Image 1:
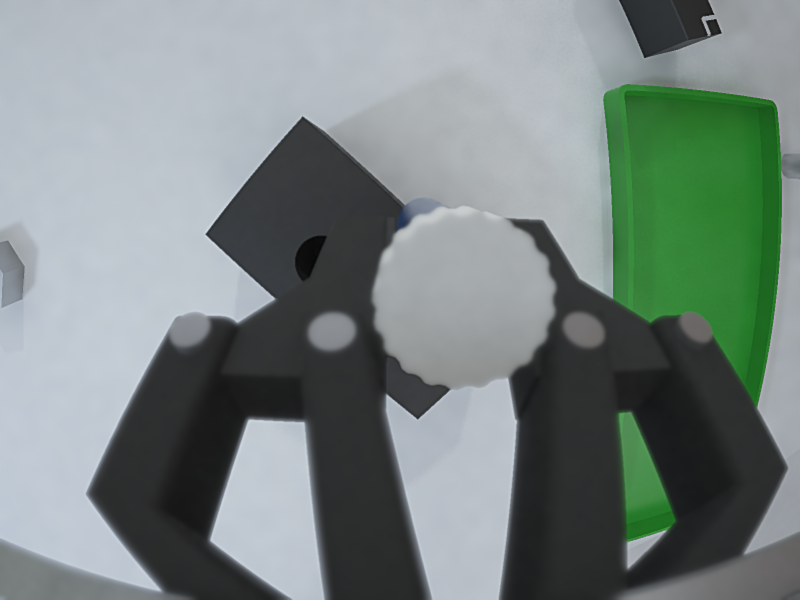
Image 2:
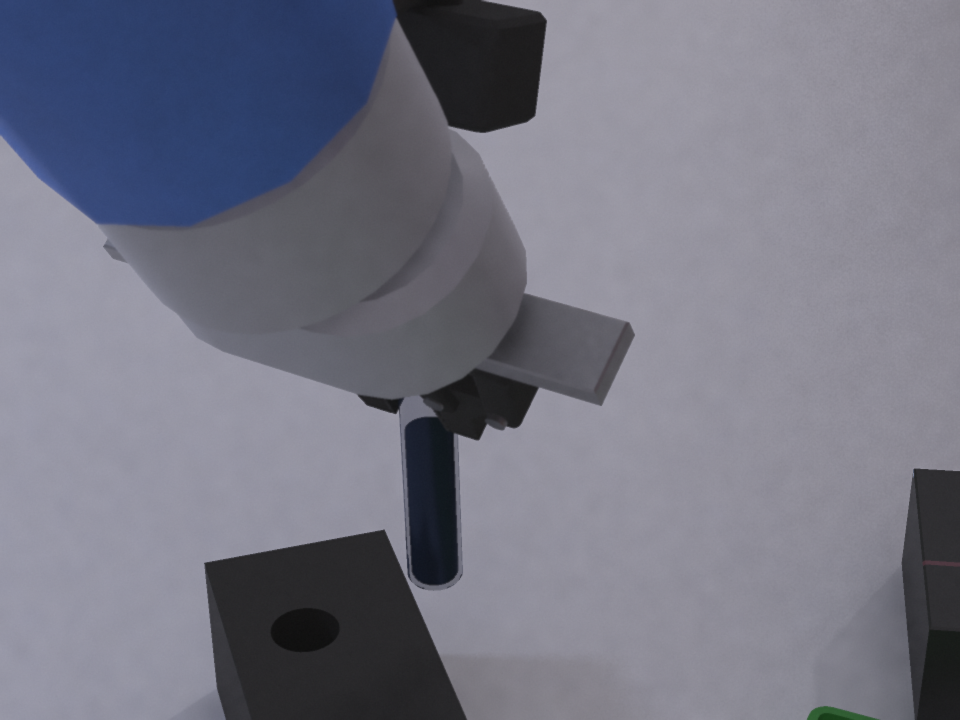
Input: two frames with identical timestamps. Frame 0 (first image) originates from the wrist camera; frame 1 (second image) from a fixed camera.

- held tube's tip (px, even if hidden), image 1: (423, 223)
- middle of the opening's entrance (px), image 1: (321, 263)
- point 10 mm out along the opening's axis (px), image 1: (316, 269)
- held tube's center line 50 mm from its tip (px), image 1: (442, 257)
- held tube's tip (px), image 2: (435, 575)
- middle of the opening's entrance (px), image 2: (305, 629)
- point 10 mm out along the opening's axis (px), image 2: (302, 597)
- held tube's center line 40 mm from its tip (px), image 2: (429, 433)
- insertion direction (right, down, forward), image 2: [0.01, 0.85, 0.53]
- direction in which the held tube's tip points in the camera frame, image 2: [0.02, 0.85, 0.52]
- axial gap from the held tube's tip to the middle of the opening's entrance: 18.4 mm
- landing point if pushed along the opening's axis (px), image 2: (437, 636)
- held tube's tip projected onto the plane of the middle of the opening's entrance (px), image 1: (419, 217)

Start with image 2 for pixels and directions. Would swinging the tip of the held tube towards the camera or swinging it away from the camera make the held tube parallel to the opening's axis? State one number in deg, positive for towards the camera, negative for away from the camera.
0

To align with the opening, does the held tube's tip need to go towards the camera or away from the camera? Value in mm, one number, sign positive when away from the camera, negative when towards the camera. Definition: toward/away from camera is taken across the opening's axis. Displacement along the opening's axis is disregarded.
5.2

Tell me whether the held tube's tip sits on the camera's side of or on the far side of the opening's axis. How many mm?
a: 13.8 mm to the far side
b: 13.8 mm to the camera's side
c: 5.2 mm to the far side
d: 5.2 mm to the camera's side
d

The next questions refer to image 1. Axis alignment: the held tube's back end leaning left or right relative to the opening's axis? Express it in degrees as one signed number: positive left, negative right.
1

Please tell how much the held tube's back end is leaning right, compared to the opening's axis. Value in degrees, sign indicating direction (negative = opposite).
-1
